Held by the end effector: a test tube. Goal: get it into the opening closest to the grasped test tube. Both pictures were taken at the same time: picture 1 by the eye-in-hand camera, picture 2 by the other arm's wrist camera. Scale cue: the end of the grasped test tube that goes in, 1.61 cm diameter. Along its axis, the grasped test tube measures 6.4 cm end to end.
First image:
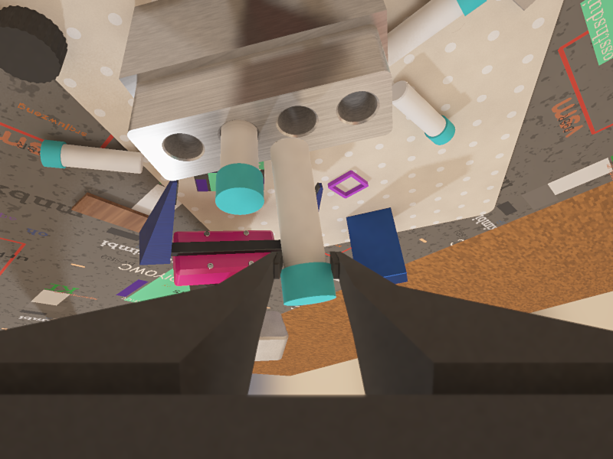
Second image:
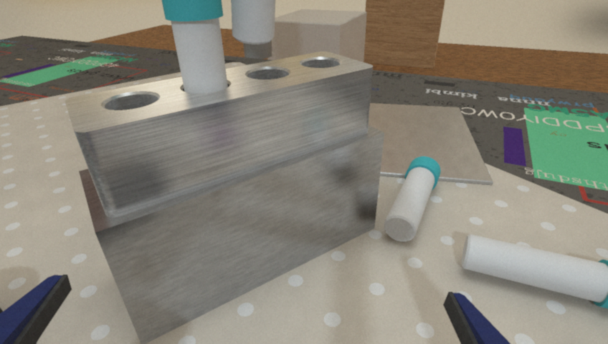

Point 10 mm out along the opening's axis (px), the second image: (266, 47)
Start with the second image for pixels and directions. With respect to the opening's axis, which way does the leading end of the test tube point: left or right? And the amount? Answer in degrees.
5° left
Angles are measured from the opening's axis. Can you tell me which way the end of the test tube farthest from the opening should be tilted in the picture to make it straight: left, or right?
Left
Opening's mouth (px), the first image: (297, 122)
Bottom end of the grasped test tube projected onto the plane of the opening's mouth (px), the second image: (256, 73)
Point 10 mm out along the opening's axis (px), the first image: (299, 139)
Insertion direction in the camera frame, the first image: [-0.09, -0.86, 0.49]
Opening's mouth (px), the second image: (268, 72)
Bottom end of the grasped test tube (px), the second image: (253, 37)
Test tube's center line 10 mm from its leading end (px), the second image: (253, 10)
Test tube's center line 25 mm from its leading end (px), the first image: (296, 201)
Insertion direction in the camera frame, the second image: [0.02, 0.86, 0.52]
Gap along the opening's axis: 0.0143 m
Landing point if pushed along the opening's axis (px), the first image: (286, 121)
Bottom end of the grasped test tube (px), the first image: (288, 146)
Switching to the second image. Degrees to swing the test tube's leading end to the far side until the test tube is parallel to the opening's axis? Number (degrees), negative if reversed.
-10
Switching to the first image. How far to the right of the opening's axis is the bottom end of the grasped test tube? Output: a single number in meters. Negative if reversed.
-0.0046
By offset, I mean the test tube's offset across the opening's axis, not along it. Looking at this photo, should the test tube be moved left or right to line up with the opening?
It should be moved right.
